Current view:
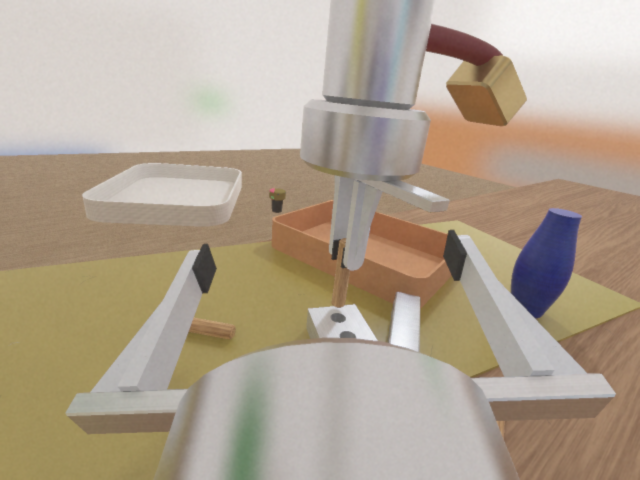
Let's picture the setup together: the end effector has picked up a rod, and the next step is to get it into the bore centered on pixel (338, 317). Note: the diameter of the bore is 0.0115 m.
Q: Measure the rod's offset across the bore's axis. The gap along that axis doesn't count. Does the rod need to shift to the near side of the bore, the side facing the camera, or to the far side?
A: near

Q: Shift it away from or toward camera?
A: Toward

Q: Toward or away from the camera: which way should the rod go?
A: Toward the camera

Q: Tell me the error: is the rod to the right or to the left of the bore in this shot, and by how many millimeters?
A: To the left, 1.4 millimeters

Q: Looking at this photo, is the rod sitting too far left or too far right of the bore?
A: It's sitting too far left.
